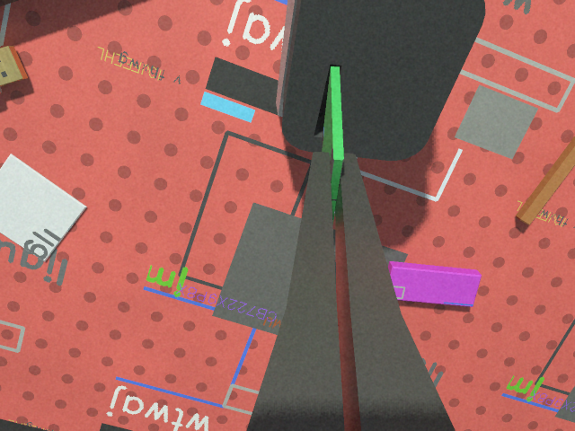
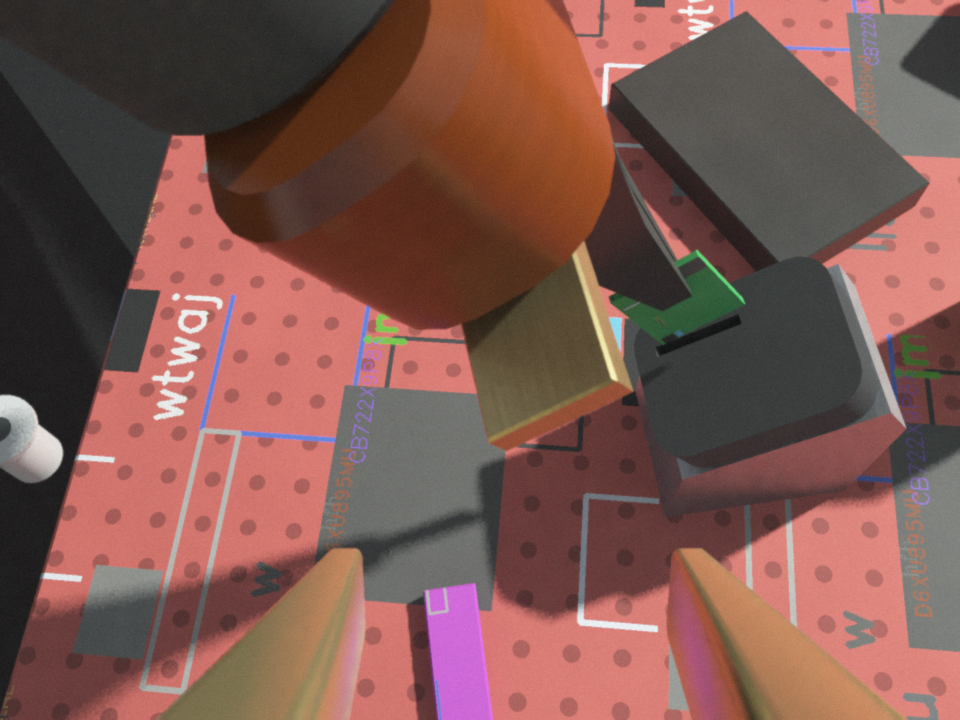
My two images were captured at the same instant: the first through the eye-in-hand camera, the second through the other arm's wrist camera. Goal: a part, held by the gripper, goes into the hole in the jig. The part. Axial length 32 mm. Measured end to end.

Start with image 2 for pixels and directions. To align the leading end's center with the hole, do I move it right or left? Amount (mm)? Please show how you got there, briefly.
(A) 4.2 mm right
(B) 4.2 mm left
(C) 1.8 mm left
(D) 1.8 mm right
Leading end at [702, 322], hole at [697, 335]
Gap along the axis ≈ 6.5 mm
Pushed straight in, it lands at [711, 329]
Its miss has a component of 15.3 px right
Scale that way ≈ 3.6 px/mm
Offset = 15.3 / 3.6 = 4.2 mm
=> B
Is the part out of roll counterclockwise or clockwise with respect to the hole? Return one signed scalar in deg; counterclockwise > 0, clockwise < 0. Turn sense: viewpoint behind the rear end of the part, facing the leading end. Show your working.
Across its leading end, its midline runs from [662, 341] to [744, 301]
Matched to the hole, that would run from [661, 338] to [745, 305]
So it's rolled about 5° counterclockwise
=> 5
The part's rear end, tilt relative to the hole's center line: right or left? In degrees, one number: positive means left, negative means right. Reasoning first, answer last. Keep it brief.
Leading end at [702, 322]
10 mm back along its center line: [687, 308]
If it were straight, that would be at [687, 309]
The difference has a component of 0.7 px right
At about 3.78 px/mm, that's 0.7 / 3.78 = 0.2 mm
Its rear end leans asin(0.2 / 10) = 1° that way, so its leading end points left
=> -1
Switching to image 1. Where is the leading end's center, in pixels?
[330, 106]
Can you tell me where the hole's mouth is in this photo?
[326, 103]
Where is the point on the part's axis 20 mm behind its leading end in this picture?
[331, 160]
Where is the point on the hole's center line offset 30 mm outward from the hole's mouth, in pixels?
[329, 185]
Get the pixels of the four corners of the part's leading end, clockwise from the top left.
[330, 65], [339, 66], [329, 141], [321, 141]
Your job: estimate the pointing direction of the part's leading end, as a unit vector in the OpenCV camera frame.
[0.04, -0.76, 0.65]
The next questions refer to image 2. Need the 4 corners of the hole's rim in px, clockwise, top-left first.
[654, 347], [738, 313], [741, 323], [657, 357]
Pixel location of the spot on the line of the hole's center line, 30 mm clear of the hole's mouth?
[649, 298]
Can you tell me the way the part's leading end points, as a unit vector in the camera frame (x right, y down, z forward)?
[0.55, 0.30, 0.77]
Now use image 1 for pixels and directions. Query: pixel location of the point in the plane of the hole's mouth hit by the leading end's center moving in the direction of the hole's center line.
[329, 90]
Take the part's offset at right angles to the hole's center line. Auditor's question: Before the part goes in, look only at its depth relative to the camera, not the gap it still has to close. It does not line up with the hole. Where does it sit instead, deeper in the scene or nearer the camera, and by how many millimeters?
Nearer the camera, 4.3 mm
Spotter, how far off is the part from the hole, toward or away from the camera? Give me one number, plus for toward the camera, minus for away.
+4.3 mm
